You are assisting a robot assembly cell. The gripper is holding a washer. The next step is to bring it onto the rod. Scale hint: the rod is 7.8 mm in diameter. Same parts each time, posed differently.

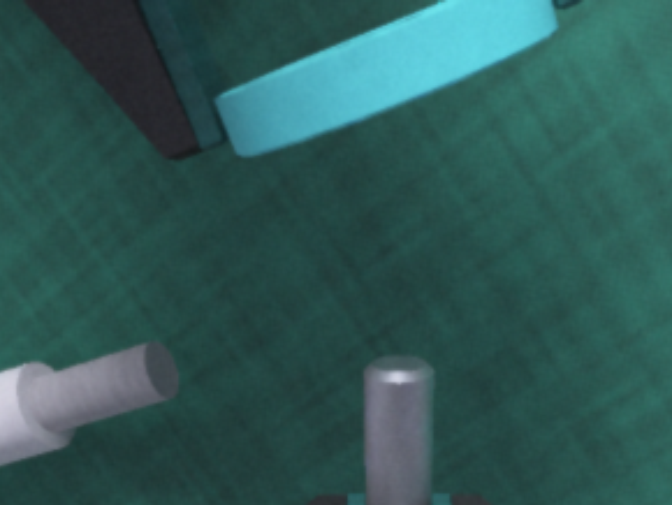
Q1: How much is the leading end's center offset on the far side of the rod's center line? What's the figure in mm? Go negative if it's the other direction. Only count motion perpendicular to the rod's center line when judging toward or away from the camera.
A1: -3.7
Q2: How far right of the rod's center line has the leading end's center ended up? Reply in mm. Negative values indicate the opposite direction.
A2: -0.4

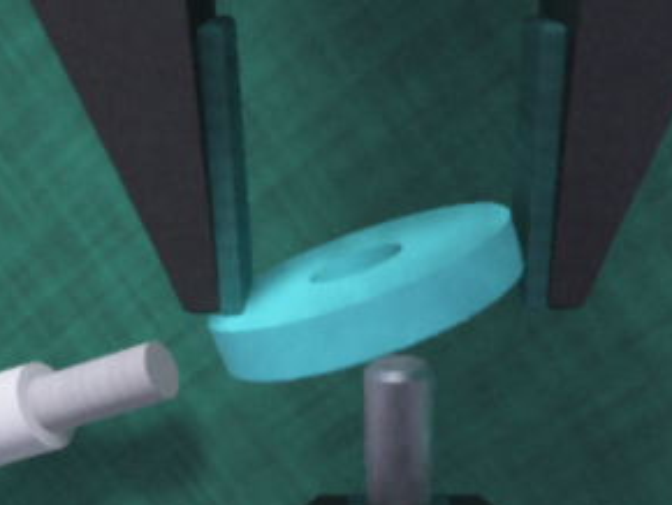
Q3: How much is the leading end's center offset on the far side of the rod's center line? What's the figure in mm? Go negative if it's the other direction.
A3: -5.0
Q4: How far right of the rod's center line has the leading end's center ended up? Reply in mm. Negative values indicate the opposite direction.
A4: -2.7

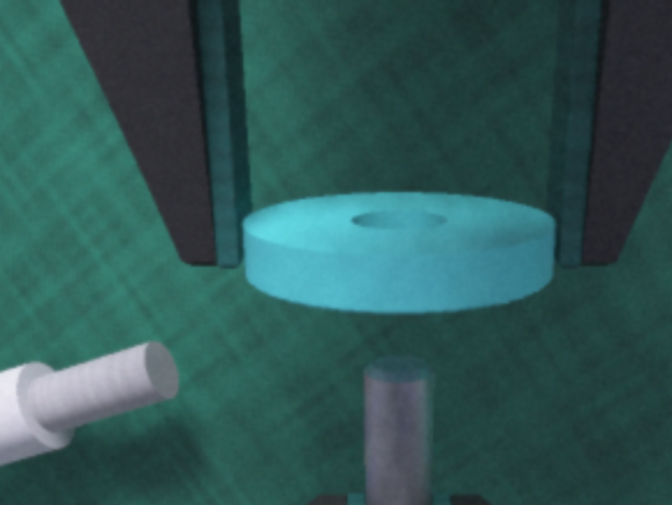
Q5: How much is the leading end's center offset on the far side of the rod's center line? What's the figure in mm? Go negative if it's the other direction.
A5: 0.0
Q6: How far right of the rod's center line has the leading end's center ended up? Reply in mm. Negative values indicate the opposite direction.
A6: 0.0
